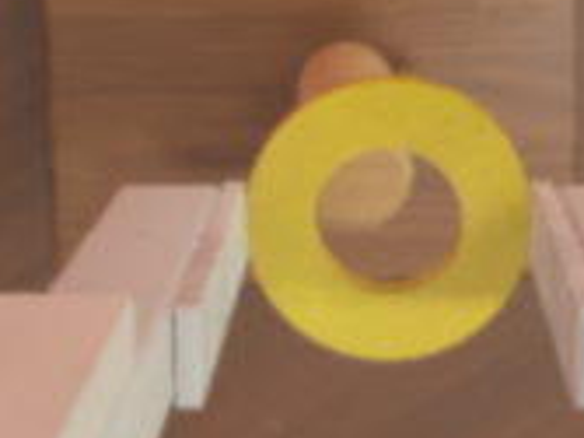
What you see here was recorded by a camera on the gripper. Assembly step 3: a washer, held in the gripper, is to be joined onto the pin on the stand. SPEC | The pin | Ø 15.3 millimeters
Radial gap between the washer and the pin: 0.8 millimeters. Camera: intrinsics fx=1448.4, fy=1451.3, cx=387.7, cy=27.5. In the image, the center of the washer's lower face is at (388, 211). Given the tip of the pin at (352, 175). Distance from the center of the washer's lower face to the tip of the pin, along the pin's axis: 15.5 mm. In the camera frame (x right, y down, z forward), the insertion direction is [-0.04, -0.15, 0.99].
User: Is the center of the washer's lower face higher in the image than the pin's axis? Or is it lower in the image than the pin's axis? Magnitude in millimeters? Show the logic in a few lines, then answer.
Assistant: Leading end at (388, 211), pin at (352, 175)
Gap along the axis ≈ 15.5 mm
Pushed straight on, it lands at (383, 177)
Its miss has a component of 2.2 px down in the image
Scale that way ≈ 7.82 px/mm
Offset = 2.2 / 7.82 = 0.3 mm
=> 0.3 mm lower
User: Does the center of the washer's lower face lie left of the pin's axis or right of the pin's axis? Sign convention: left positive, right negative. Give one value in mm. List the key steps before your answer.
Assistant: Leading end at (388, 211), pin at (352, 175)
Gap along the axis ≈ 15.5 mm
Pushed straight on, it lands at (383, 177)
Its miss has a component of 31.1 px right
Scale that way ≈ 8.01 px/mm
Offset = 31.1 / 8.01 = 3.9 mm
=> -3.9
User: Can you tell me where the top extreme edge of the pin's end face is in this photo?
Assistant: (351, 128)
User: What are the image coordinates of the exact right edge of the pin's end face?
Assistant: (400, 175)
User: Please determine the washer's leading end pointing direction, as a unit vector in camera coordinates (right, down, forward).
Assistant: [0.00, -0.15, 0.99]
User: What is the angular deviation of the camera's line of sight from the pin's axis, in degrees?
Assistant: 14
